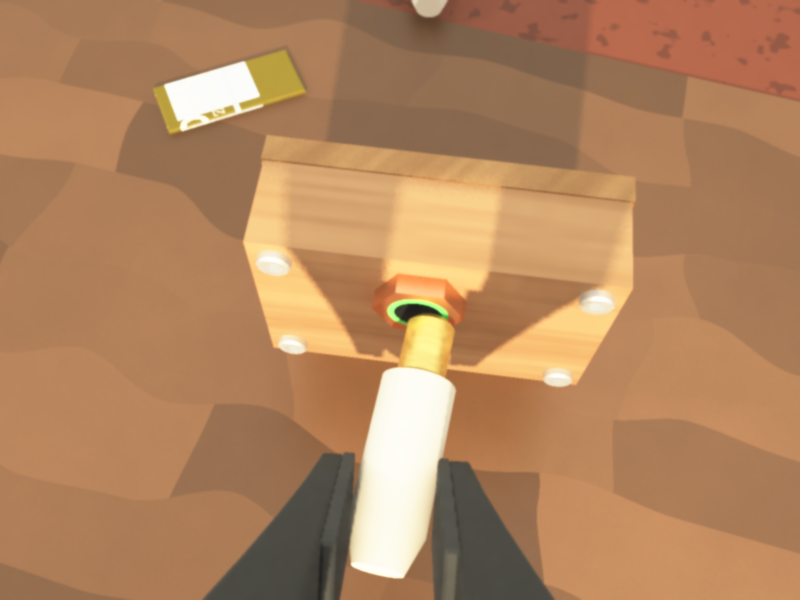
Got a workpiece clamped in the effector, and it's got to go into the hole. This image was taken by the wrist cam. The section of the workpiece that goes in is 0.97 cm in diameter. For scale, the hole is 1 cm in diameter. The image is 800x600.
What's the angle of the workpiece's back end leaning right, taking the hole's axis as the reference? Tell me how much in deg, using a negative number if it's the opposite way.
-5.2
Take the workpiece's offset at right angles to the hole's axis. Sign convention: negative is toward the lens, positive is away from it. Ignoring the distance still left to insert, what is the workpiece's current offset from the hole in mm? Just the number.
1
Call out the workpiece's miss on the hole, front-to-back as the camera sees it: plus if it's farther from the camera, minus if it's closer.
+1 mm
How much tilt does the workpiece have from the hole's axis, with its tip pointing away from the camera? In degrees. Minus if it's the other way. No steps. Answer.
-0.4
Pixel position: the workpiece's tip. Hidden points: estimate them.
[432, 321]
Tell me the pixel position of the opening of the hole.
[417, 314]
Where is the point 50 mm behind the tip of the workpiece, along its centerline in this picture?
[377, 569]
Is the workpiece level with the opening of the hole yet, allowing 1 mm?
yes
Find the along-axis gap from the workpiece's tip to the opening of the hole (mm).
0 mm
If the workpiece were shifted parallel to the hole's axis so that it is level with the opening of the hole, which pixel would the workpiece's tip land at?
[432, 319]
